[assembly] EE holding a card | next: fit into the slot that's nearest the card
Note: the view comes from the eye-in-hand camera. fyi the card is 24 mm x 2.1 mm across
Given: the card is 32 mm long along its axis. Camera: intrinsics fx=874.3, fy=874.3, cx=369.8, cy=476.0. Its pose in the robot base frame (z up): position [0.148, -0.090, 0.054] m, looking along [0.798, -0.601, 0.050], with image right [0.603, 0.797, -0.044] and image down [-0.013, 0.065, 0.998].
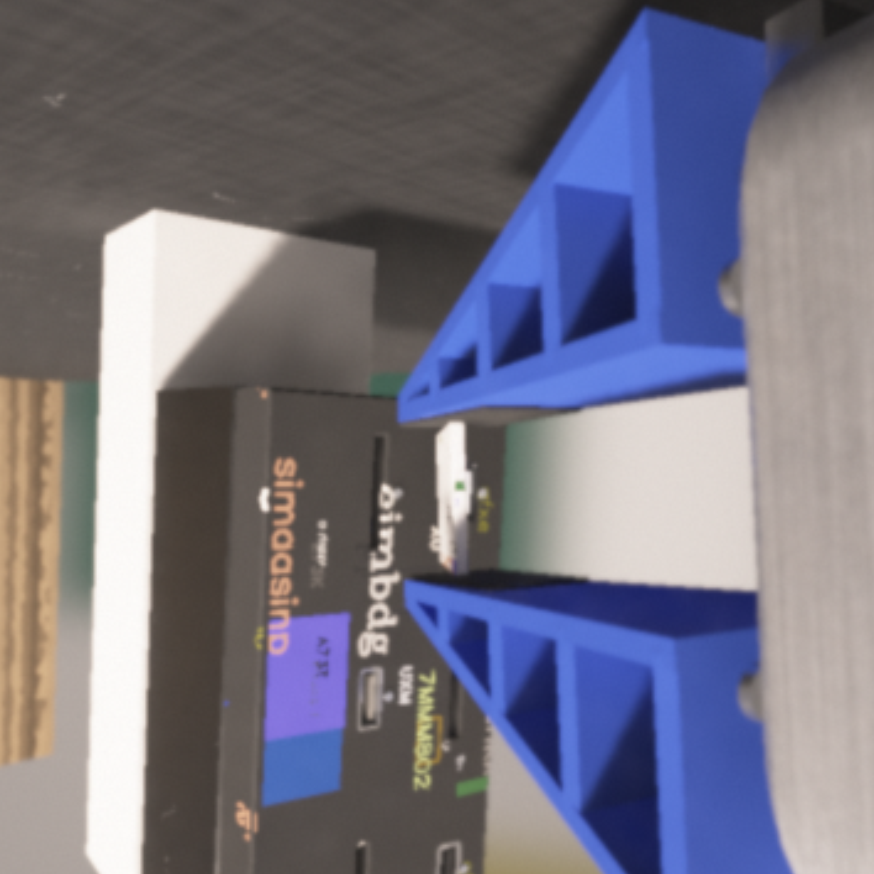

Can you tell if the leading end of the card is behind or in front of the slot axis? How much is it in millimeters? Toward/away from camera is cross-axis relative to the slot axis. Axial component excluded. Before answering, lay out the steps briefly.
Leading end at (444, 499), slot at (379, 493)
Gap along the axis ≈ 23.3 mm
Pushed straight in, it lands at (377, 489)
Its miss has a component of 2.6 px toward the viewer
Scale that way ≈ 3.84 px/mm
Offset = 2.6 / 3.84 = 0.7 mm
So: In front, 0.7 mm

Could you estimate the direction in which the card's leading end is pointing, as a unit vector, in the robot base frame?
[0.80, -0.59, 0.08]

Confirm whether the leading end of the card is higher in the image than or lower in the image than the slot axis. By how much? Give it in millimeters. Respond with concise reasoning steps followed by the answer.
Leading end at (444, 499), slot at (379, 493)
Gap along the axis ≈ 23.3 mm
Pushed straight in, it lands at (377, 489)
Its miss has a component of 2.8 px toward the top of the picture
Scale that way ≈ 4.65 px/mm
Offset = 2.8 / 4.65 = 0.6 mm
So: Higher, 0.6 mm

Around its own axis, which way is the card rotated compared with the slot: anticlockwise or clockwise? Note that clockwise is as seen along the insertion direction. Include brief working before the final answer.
Across its leading end, its midline runs from (441, 437) to (446, 561)
Matched to the slot, that would run from (445, 437) to (443, 561)
So it's rolled about 3° anticlockwise
So: Anticlockwise

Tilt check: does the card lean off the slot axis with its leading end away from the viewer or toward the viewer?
Away

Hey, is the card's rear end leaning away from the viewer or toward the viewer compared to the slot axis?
Toward

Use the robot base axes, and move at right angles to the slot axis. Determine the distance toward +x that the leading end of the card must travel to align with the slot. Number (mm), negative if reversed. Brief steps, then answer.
Move toward the bottom of the picture ≈ 0.6 mm, along [-0.11, -0.04, 0.99]
Move away from the viewer ≈ 0.7 mm, along [0.94, 0.33, 0.12]
x: 0.6 × -0.11 + 0.7 × 0.94 = 0.6 mm
So: 0.6

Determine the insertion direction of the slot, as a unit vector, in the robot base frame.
[0.33, -0.94, 0.00]

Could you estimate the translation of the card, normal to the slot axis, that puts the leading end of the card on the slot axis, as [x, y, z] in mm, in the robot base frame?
[0.6, 0.2, 0.7]
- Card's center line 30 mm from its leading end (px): (458, 498)
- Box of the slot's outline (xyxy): [371, 435, 386, 549]
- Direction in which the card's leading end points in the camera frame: [0.01, 0.03, 1.00]
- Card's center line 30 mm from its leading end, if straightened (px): (557, 515)
